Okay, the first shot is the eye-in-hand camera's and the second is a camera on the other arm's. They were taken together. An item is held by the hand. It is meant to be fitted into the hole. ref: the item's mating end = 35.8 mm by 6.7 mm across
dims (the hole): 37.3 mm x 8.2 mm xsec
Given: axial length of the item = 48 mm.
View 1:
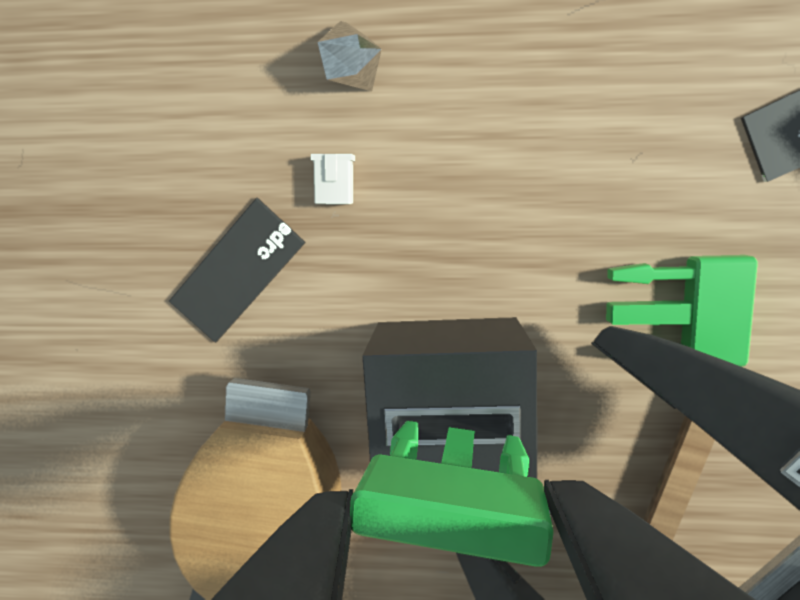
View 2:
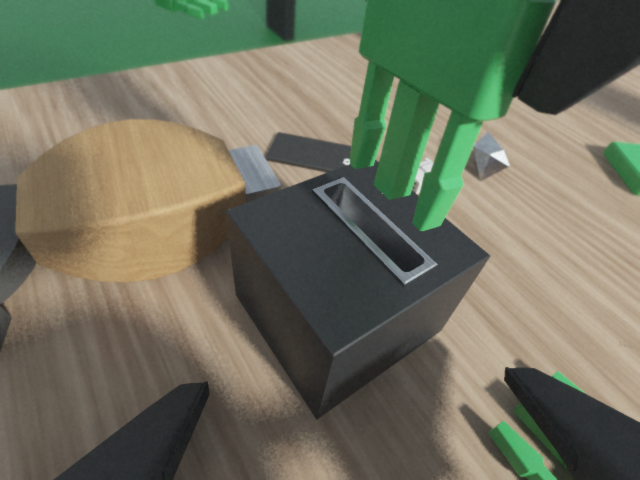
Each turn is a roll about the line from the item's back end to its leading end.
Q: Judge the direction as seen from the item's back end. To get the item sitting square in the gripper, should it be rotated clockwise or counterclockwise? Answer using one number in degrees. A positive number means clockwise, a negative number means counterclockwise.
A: -8
